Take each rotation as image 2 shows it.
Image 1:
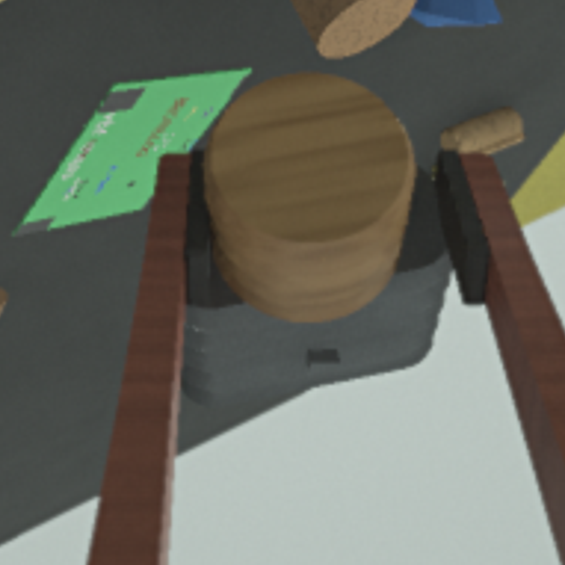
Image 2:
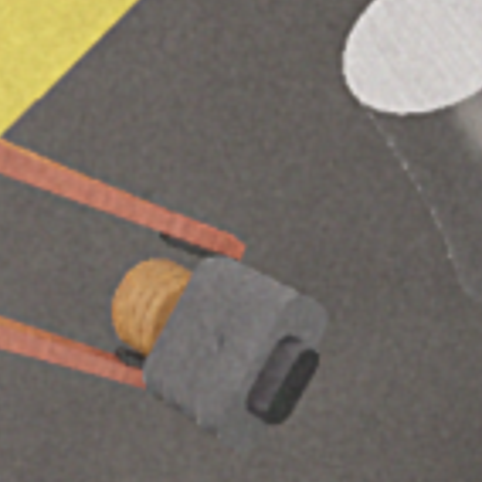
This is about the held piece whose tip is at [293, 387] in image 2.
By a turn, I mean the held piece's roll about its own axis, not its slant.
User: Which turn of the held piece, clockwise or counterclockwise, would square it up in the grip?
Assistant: Counterclockwise
